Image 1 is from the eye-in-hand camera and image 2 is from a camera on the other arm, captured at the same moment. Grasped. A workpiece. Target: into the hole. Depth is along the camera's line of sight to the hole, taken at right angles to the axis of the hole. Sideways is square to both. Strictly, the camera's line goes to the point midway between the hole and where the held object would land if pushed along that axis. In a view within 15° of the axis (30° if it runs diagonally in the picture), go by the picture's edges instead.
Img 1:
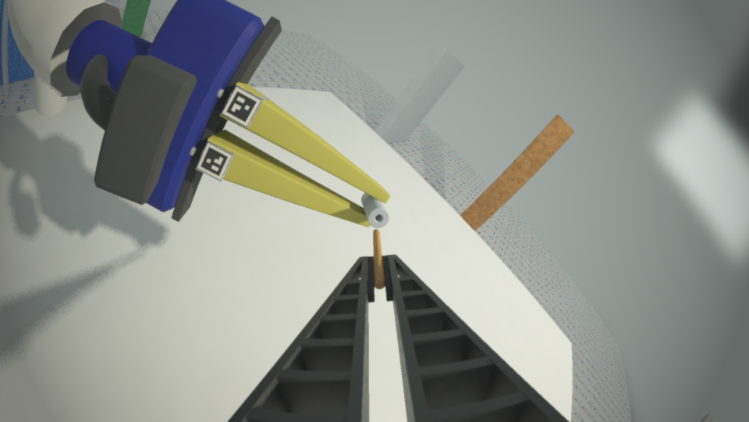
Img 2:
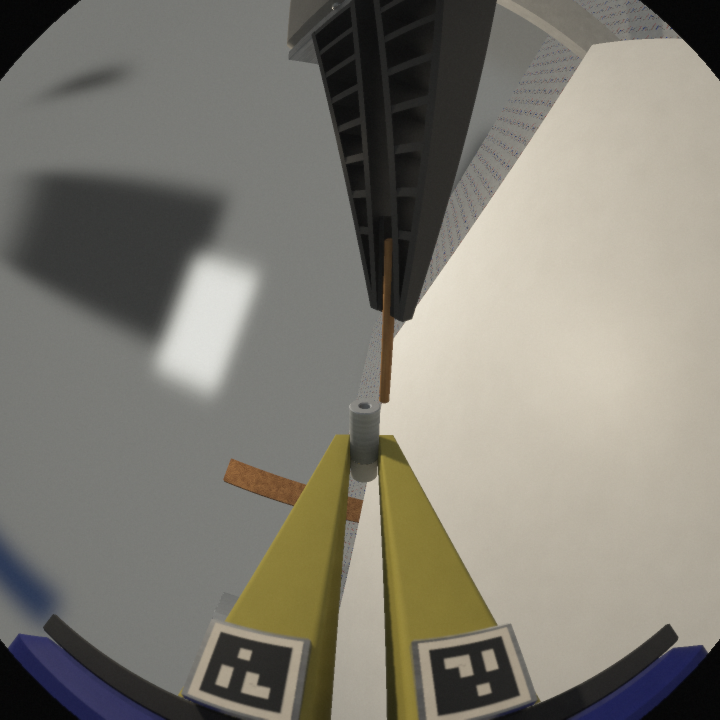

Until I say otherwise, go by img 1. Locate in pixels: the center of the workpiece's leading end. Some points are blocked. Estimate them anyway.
(376, 232)

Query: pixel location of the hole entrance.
(379, 218)

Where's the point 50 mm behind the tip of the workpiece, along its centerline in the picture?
(378, 269)

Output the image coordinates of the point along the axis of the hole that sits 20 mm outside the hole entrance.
(385, 232)

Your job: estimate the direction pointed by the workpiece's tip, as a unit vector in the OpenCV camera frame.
[-0.01, -0.25, 0.97]

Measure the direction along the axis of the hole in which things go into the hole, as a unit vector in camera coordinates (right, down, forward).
[-0.16, -0.33, 0.93]

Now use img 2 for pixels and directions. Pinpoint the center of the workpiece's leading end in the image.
(384, 401)

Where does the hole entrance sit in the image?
(364, 405)

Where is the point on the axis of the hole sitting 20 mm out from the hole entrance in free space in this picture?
(365, 359)

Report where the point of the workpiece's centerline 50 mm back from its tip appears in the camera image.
(389, 282)

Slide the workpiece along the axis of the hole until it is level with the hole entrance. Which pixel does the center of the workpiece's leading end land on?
(384, 401)

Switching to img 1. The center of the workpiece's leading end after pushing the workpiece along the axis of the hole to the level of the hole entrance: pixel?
(376, 231)

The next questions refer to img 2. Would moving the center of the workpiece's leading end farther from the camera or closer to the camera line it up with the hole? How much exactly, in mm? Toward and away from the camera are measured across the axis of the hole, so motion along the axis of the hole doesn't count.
Closer, 3.6 mm

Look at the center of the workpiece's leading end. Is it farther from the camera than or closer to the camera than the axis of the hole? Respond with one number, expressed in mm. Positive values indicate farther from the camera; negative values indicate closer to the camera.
3.6

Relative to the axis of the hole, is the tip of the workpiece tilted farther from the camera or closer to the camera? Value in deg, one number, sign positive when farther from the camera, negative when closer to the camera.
10

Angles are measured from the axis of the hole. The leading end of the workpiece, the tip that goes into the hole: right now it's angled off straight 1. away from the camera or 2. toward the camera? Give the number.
1

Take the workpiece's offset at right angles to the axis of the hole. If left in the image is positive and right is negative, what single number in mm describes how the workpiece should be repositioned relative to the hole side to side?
+7.9 mm
